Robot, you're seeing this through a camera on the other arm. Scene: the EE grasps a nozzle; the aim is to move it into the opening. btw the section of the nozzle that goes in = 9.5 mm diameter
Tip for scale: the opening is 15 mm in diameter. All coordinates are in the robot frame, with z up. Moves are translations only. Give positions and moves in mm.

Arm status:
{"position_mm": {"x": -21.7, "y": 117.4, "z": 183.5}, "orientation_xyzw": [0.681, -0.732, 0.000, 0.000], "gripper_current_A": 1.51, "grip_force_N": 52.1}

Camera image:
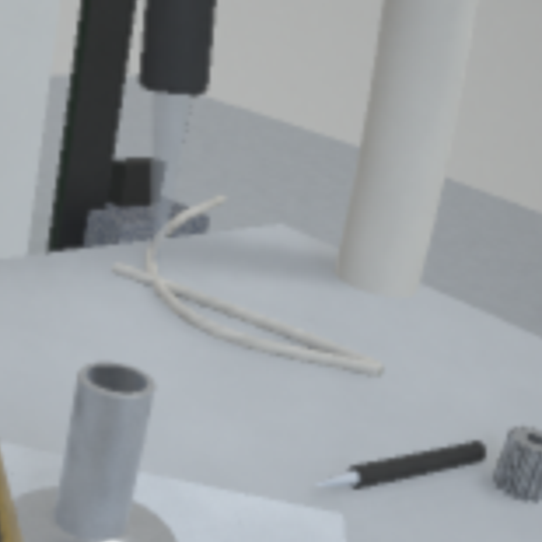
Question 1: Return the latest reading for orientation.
[0.681, -0.732, 0.000, 0.000]
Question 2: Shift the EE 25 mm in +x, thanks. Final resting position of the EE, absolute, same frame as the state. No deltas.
{"x": 3.3, "y": 117.4, "z": 183.5}
